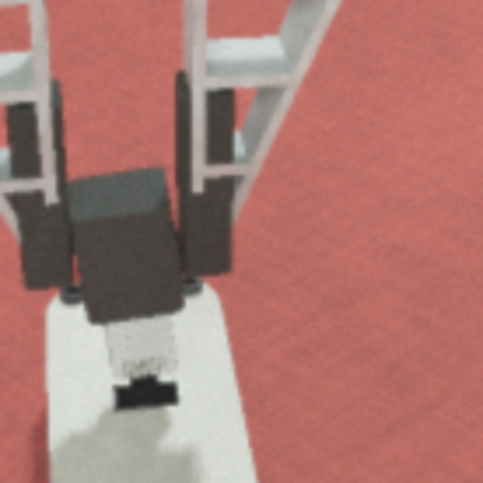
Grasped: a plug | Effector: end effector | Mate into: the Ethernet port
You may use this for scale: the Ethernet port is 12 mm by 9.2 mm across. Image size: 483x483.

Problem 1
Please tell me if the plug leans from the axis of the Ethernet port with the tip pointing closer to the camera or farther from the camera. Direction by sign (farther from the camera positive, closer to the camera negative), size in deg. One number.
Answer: 0
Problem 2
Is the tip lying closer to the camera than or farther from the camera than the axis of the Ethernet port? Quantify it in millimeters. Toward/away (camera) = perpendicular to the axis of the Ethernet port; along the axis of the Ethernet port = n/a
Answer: 1 mm closer
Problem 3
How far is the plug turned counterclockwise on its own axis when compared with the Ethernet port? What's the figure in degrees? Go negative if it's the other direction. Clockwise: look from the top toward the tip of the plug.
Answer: 0
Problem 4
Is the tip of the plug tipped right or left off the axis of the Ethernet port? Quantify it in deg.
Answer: 5 degrees right
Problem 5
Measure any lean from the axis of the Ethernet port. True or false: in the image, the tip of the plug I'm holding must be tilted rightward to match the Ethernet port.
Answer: False
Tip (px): (144, 364)
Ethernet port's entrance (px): (146, 395)
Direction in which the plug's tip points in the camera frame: [0.01, 0.71, 0.71]
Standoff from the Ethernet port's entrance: 8 mm
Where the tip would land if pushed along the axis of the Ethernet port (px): (146, 398)
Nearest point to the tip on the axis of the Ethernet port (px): (144, 361)
